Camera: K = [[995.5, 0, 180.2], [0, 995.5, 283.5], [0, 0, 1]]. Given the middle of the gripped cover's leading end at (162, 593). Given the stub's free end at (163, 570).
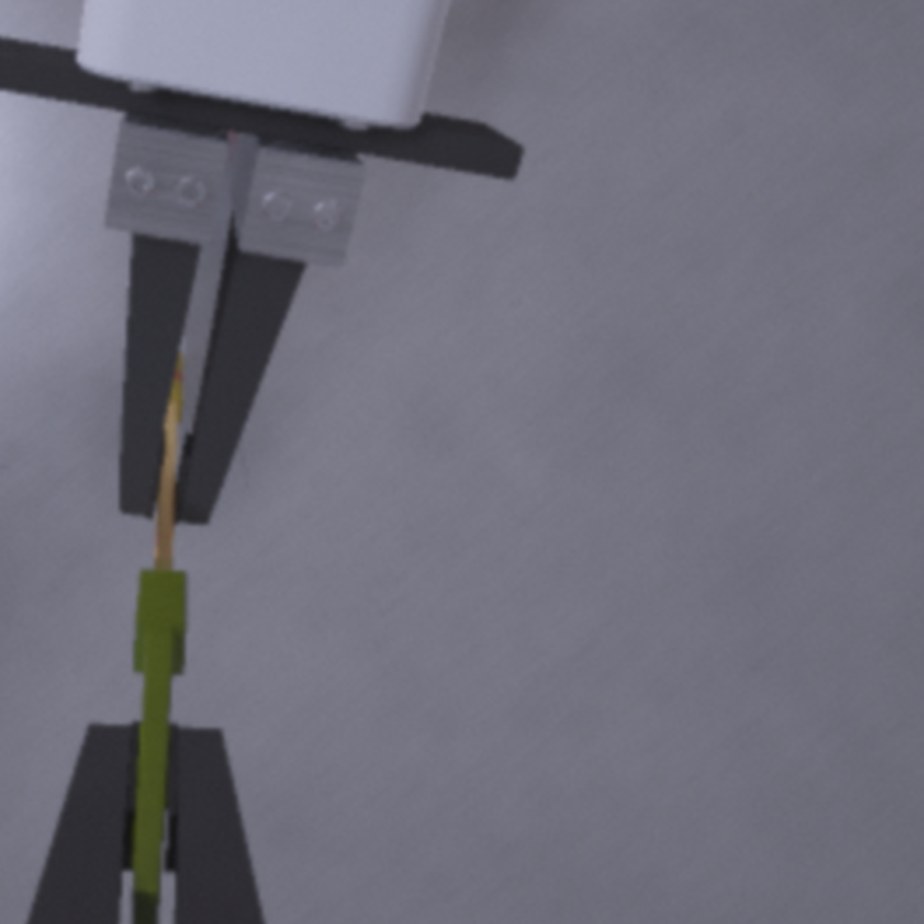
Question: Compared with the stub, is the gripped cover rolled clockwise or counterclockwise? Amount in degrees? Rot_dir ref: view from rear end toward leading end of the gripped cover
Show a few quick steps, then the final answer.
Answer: Across its leading end, its midline runs from (138, 592) to (186, 594)
Matched to the stub, that would run from (138, 592) to (186, 594)
So it's rolled about 0°
Final answer: 0 degrees

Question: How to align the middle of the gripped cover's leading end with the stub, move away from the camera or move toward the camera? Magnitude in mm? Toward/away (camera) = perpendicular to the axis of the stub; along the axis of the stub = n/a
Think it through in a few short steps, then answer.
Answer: Leading end at (162, 593), stub at (163, 570)
Gap along the axis ≈ 6.6 mm
Pushed straight on, it lands at (163, 570)
Its miss has a component of 0.1 px toward the camera
Scale that way ≈ 5.01 px/mm
Offset = 0.1 / 5.01 = 0.0 mm
Final answer: 0.0 mm

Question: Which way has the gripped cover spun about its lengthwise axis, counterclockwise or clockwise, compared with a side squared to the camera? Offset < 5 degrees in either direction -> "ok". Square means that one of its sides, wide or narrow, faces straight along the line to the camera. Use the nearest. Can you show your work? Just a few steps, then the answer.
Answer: Across its leading end, its midline runs from (138, 592) to (186, 594)
Square to the camera, that would run from (138, 592) to (186, 595)
So it's rolled about 1° counterclockwise
Final answer: ok

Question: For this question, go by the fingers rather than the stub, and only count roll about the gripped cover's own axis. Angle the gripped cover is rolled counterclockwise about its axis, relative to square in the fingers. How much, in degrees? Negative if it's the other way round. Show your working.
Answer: Across its leading end, its midline runs from (138, 592) to (186, 594)
Square in the fingers, that would run from (138, 592) to (186, 594)
So it's rolled about 0°
Final answer: 0
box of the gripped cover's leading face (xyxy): [137, 567, 187, 619]
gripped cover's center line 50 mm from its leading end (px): (148, 856)
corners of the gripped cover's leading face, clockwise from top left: (139, 567), (187, 569), (185, 619), (137, 617)
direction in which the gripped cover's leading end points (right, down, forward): [0.02, -0.32, 0.95]
